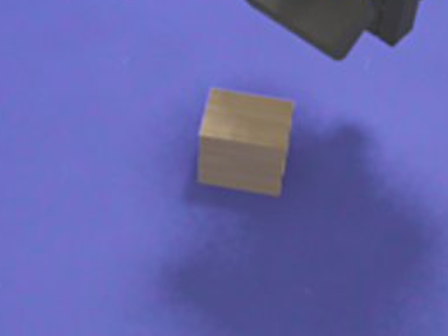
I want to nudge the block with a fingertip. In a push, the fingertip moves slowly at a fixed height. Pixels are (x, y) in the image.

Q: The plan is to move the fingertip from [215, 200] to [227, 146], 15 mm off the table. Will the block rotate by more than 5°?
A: Yes

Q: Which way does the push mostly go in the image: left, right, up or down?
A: up
